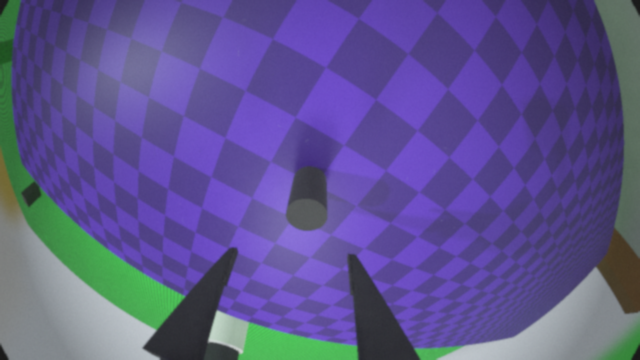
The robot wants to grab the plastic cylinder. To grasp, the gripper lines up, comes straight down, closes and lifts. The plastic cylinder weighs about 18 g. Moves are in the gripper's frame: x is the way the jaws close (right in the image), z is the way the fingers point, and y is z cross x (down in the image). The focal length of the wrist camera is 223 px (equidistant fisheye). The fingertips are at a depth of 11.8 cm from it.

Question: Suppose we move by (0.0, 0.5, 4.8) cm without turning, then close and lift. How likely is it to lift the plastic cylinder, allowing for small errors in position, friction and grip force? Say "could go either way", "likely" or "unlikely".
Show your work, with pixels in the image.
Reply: Open fingertips: (257, 206) and (341, 209)
Their height above the table: 1.5 cm
Way in: clear.
The fingers overlap it by 2.5 cm from their tips.
They only catch its edge, so the first finger pushes it aside.
Answer: unlikely

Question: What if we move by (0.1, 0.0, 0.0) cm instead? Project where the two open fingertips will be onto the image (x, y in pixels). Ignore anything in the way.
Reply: (238, 249) and (348, 255)

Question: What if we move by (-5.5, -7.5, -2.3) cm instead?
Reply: (90, 144) and (196, 136)

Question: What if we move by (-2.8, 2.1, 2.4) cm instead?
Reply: (217, 240) and (300, 247)
